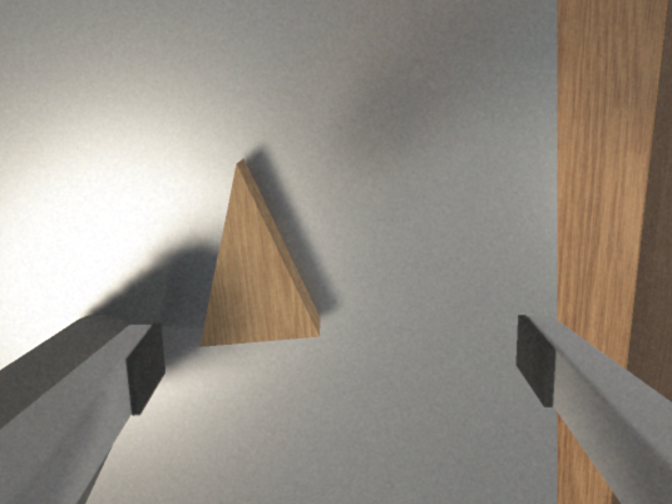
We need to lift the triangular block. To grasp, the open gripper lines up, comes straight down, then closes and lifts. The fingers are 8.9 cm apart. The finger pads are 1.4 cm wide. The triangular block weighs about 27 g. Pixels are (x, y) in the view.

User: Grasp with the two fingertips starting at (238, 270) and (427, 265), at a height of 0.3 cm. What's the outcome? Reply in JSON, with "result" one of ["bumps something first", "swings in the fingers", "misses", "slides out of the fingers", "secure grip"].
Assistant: {"result": "bumps something first"}
